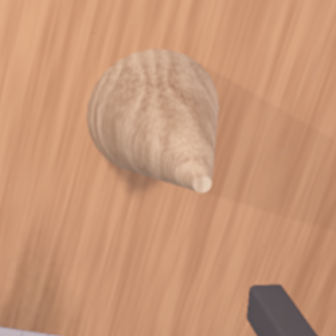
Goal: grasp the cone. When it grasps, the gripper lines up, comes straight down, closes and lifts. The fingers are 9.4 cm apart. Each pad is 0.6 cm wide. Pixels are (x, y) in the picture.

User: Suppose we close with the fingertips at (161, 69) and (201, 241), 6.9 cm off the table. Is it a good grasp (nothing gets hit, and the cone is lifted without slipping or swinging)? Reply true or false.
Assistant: true
